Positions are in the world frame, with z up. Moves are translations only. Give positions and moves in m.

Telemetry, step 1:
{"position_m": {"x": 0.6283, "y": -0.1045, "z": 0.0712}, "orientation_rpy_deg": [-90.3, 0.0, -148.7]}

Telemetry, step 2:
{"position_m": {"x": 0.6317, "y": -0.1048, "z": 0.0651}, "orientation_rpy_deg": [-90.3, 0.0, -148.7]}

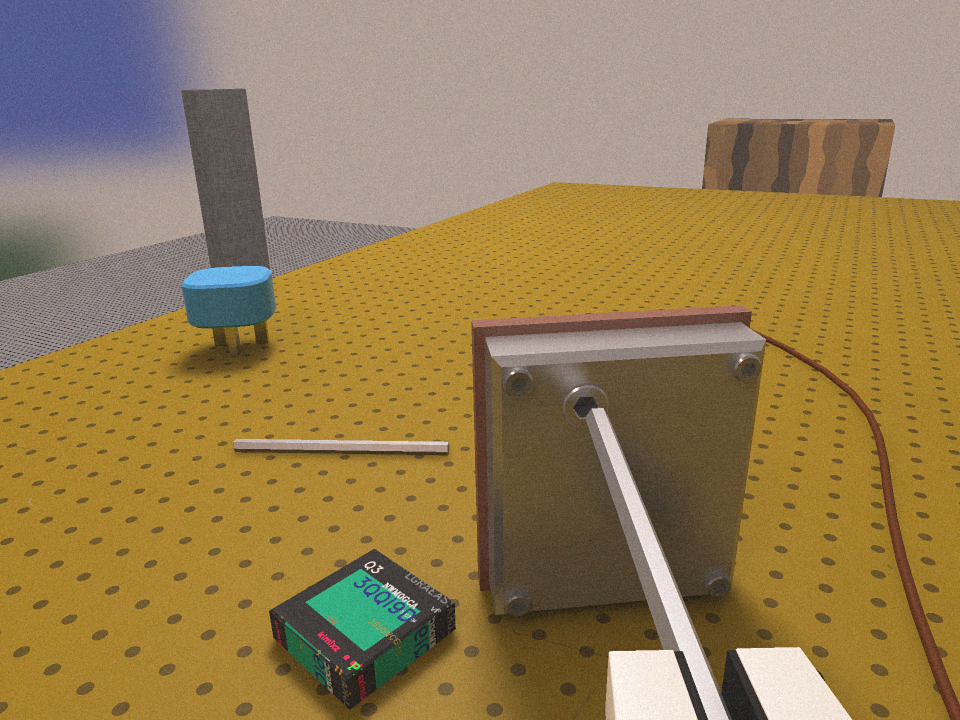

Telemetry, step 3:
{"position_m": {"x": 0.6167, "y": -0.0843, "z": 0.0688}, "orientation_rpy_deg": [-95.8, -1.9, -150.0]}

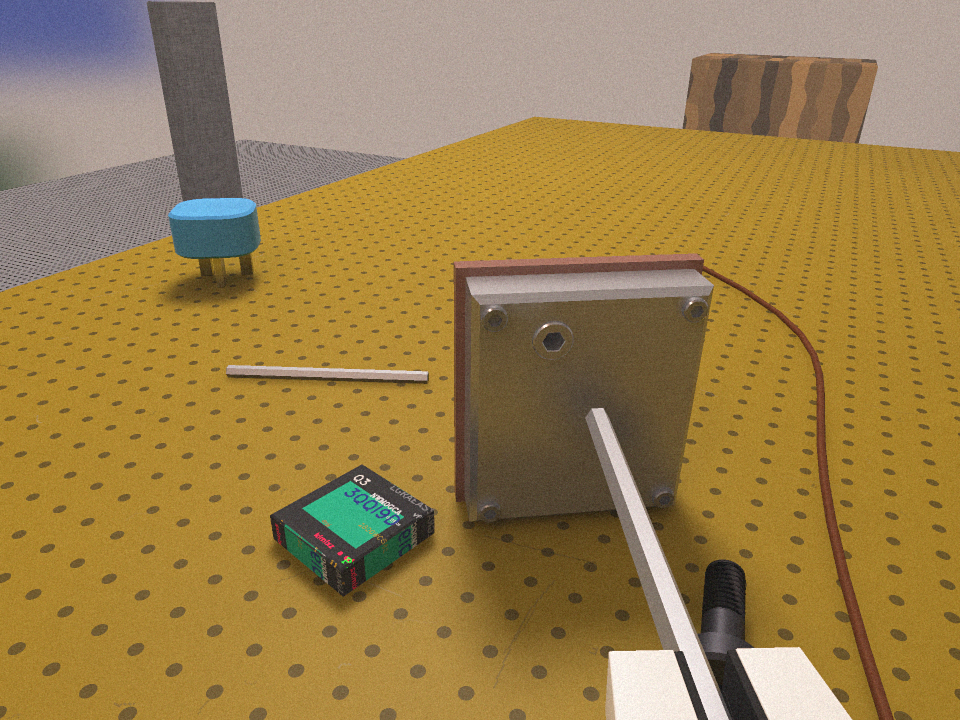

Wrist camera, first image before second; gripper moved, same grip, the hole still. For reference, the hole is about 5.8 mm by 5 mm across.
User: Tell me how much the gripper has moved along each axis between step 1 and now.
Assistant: {"x": -0.0116, "y": 0.0202, "z": -0.0024}
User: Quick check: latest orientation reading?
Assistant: [-95.8, -1.9, -150.0]
